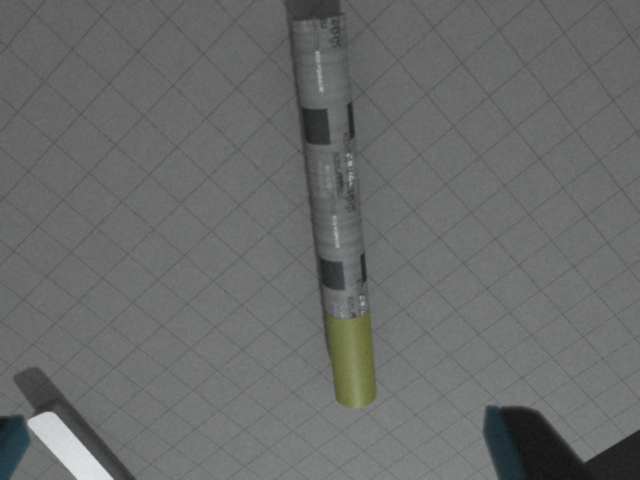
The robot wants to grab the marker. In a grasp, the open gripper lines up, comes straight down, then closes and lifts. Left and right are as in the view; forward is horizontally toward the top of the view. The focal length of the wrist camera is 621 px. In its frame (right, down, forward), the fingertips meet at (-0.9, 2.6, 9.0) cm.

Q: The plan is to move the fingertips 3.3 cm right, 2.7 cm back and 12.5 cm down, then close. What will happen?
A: It's held firmly, and lifts cleanly.

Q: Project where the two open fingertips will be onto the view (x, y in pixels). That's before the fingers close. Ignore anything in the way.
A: (291, 232) and (482, 228)

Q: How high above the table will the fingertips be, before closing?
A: 0.6 cm
